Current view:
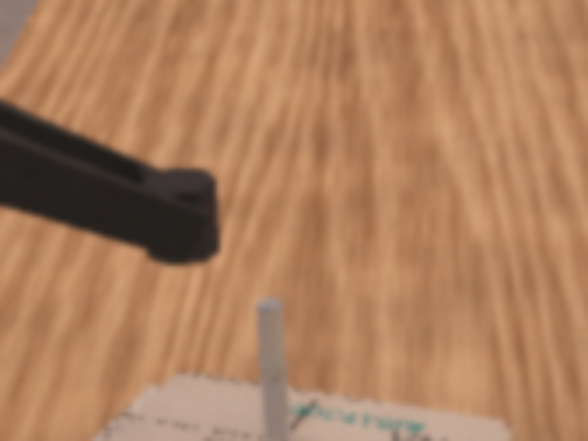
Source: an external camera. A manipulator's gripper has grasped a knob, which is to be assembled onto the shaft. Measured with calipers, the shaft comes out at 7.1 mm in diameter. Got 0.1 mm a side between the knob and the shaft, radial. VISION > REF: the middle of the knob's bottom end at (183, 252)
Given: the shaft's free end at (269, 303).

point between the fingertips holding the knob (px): (187, 221)
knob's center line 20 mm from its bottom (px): (178, 182)
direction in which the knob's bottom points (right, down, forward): [0.08, 0.97, 0.25]
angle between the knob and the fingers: 61°
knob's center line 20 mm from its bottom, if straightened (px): (178, 182)
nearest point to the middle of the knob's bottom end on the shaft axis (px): (266, 264)
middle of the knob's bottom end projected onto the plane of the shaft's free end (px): (186, 290)
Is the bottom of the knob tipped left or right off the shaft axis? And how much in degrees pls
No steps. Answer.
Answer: 0°
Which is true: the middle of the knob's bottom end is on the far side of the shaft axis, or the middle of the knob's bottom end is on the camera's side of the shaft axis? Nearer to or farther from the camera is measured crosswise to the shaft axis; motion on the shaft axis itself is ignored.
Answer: far side
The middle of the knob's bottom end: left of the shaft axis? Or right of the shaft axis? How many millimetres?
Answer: left, 22.0 mm
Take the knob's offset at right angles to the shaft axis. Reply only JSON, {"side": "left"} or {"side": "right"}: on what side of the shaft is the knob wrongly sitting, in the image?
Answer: {"side": "left"}
